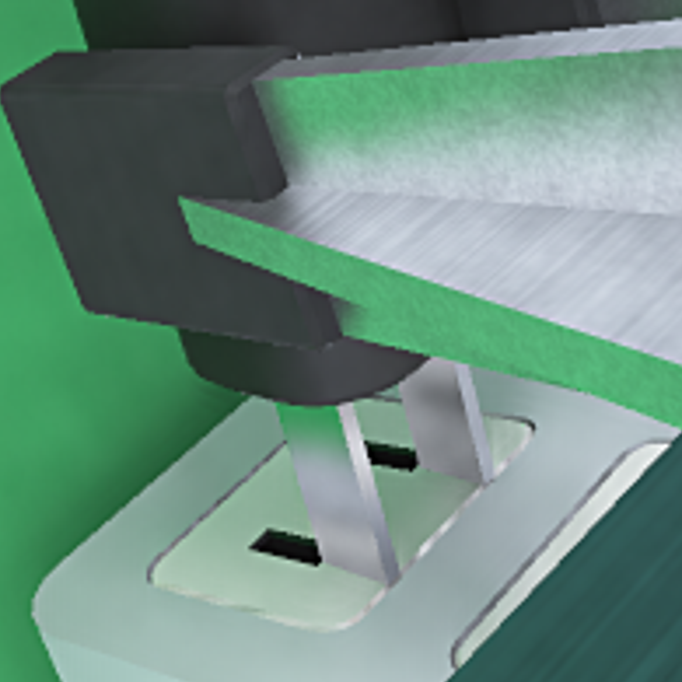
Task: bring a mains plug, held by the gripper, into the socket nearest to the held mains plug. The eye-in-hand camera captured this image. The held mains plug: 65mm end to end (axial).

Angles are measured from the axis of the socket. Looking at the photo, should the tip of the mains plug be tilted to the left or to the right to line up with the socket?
To the right.

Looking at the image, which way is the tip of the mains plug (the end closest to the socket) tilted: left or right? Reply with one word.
left

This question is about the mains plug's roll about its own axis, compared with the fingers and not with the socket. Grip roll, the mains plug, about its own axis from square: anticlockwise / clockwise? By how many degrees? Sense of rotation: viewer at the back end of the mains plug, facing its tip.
Anticlockwise, 2 degrees

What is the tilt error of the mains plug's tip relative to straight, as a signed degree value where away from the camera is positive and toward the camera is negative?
+4°

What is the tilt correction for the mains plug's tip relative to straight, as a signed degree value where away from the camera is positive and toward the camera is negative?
-4°

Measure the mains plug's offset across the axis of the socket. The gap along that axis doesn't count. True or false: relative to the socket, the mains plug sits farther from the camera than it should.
False

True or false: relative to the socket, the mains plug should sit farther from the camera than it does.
True
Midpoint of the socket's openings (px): (340, 500)
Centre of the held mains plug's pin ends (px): (411, 521)
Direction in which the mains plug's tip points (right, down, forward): [0.28, 0.90, 0.35]
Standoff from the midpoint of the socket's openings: 0.4 mm
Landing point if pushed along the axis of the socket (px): (413, 526)
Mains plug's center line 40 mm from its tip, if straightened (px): (243, 51)
